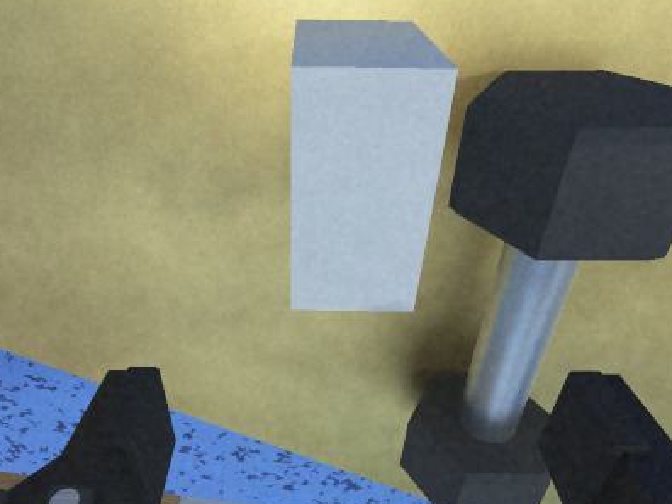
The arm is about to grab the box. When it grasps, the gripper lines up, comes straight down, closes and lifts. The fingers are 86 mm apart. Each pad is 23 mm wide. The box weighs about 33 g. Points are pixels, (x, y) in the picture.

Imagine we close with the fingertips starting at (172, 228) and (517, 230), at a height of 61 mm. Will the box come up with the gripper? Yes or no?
No
